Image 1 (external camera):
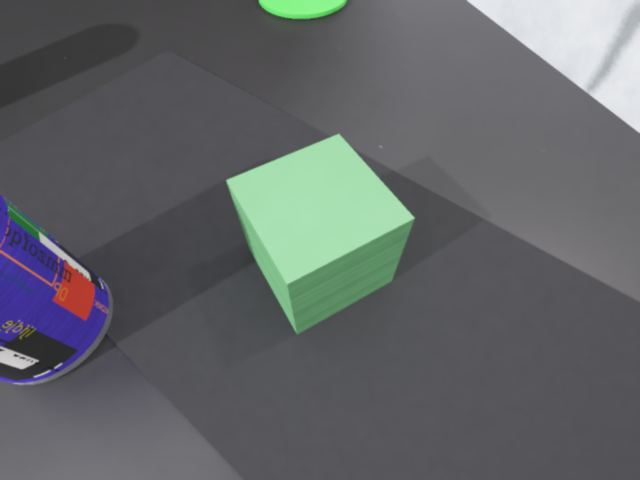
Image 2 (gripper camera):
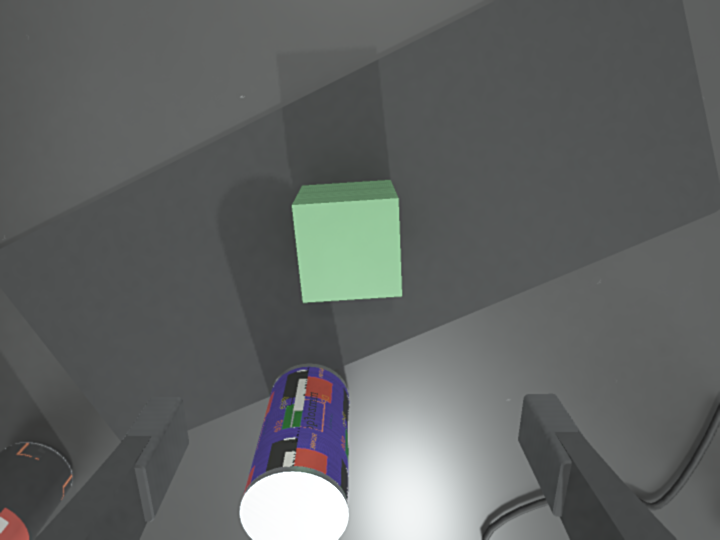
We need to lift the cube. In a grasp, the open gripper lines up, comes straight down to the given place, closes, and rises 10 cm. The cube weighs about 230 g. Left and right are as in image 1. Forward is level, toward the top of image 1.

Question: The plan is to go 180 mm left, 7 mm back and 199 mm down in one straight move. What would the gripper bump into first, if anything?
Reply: The can
